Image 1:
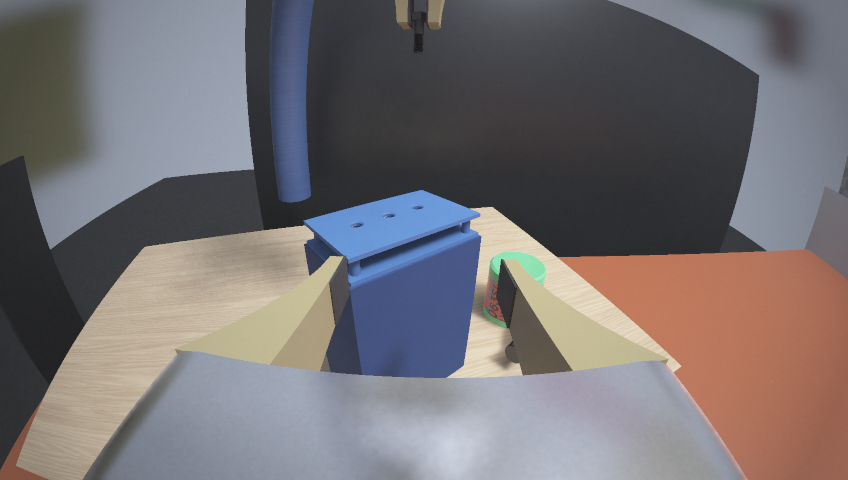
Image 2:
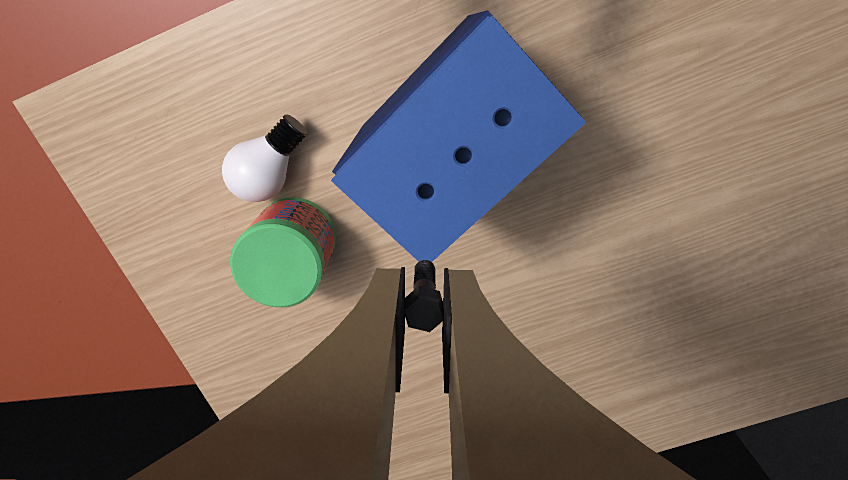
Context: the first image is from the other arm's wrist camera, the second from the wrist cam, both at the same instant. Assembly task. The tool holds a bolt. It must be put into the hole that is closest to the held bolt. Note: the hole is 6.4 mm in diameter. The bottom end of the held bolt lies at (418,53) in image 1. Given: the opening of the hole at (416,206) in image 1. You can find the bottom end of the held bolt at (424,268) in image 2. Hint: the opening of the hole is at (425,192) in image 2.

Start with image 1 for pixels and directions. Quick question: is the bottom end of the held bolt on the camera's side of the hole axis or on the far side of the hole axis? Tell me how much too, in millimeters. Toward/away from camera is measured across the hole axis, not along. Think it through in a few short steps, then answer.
Image 1: tip at (418,53), hole at (416,206)
Image 2: tip at (424,268), hole at (425,192)
Let g be the gap along the axis, d the offset away from image 1's camera, and s the offset to the right in image 1
s ≈ -0.9 mm
In image 1 it looks 77.4 mm out along the axis: 0.93 g + 0.36 d = 77.4
In image 2 it looks 18.0 mm out along the axis: 0.28 g + 0.95 d + 0.11 s = 18.0
Solving: g = 85.6 mm, d = -6.2 mm
Answer: camera's side, 6.2 mm
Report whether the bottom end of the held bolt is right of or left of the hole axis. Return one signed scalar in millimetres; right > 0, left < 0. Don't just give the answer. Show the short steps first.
Tip at (418,53), hole at (416,206)
Gap along the axis ≈ 85.2 mm
Pushed straight in, it lands at (415,210)
Its miss has a component of 1.6 px left
Scale that way ≈ 1.76 px/mm
Offset = 1.6 / 1.76 = 0.9 mm
Answer: -0.9
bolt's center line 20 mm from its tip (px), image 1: (419,15)
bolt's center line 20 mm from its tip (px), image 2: (424,311)
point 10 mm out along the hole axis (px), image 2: (425,199)
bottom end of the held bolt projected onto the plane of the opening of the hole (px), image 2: (426,176)
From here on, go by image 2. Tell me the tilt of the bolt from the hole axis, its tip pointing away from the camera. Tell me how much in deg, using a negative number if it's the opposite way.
-1
